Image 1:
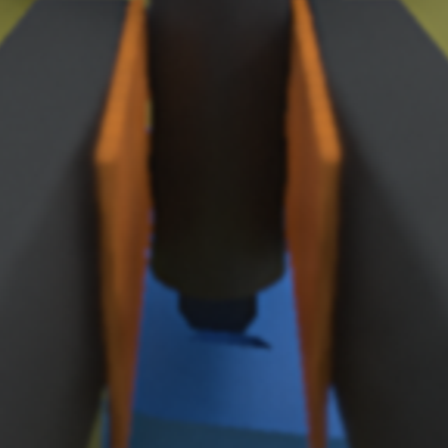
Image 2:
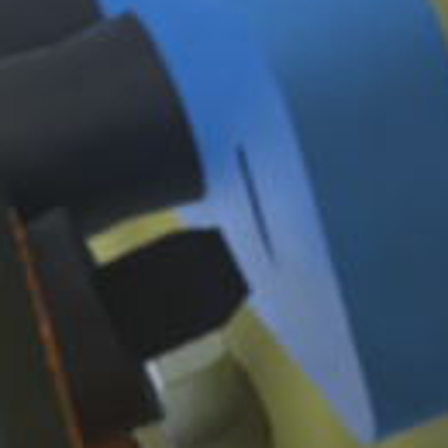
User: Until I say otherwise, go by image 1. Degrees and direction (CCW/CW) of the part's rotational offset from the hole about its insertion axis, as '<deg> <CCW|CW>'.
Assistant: 10 CW
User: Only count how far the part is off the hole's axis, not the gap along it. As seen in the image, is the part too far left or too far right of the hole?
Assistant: Too far left
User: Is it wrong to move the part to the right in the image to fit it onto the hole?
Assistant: No
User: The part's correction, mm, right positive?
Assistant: 1.4 mm
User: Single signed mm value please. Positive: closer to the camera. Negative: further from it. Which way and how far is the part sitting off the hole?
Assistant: 1.9
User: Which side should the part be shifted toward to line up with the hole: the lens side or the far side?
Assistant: the far side
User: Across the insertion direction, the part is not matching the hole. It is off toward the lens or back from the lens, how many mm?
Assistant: Toward the lens, 1.9 mm.
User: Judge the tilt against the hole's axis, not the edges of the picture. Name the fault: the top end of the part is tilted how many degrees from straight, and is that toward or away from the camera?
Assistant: 6 degrees away from the camera
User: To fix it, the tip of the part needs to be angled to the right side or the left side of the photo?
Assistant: It needs to be angled to the left side.
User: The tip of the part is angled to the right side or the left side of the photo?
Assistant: It is angled to the right side.
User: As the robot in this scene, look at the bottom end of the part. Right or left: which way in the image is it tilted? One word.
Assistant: right
